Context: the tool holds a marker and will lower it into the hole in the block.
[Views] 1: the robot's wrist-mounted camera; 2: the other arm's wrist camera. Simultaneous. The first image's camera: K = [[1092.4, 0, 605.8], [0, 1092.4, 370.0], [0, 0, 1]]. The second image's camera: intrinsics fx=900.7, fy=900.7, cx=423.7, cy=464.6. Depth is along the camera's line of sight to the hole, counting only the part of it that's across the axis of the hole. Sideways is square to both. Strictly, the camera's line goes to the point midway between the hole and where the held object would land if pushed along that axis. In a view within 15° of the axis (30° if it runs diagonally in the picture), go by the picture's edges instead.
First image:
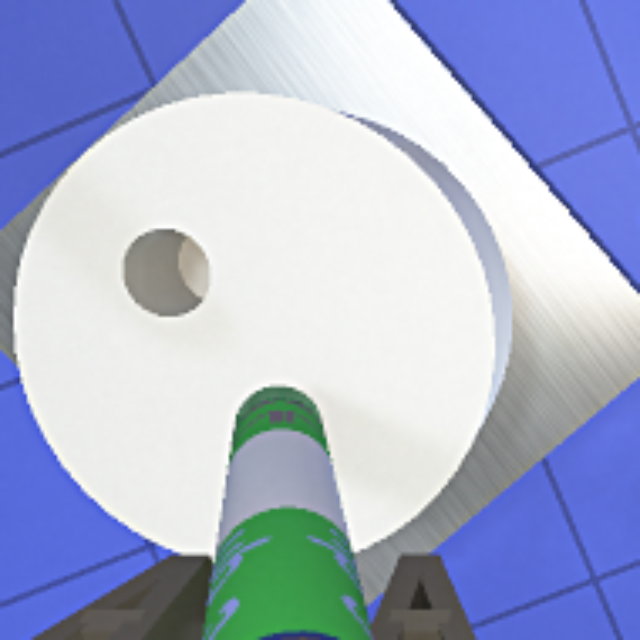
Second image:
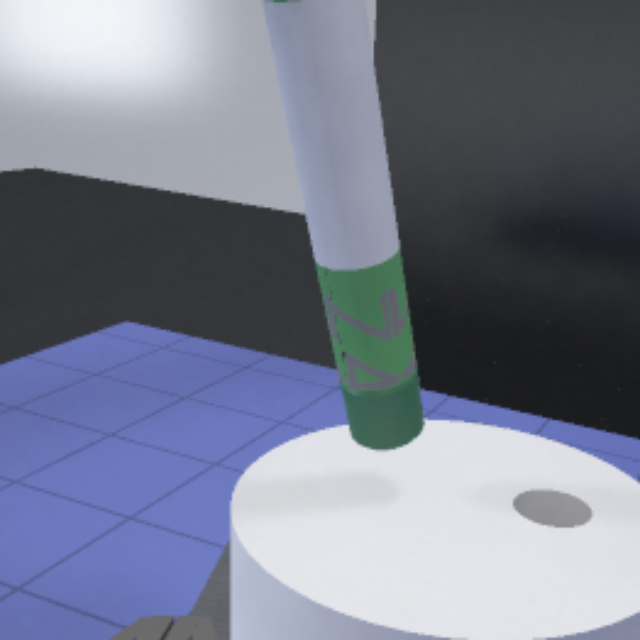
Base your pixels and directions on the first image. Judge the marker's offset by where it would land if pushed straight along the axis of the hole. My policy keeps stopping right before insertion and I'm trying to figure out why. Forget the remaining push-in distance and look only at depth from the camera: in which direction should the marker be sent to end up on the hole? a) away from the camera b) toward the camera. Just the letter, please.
a

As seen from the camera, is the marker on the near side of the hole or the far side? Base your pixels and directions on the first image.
near

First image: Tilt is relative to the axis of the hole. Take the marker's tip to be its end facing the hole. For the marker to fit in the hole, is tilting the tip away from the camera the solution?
No

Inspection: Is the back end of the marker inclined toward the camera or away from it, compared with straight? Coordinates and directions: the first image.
The back end is inclined 16° toward the camera.
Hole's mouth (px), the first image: [166, 273]
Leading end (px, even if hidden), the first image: [278, 425]
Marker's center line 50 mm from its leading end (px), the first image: [282, 523]
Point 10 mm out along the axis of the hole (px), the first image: [139, 278]
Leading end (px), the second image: [388, 431]
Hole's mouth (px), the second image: [552, 507]
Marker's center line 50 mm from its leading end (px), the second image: [334, 123]
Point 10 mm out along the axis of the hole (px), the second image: [561, 454]
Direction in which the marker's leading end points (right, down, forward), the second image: [0.12, 0.79, 0.61]
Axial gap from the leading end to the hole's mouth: 11.0 mm
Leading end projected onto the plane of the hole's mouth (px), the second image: [383, 491]
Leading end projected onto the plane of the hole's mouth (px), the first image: [299, 410]
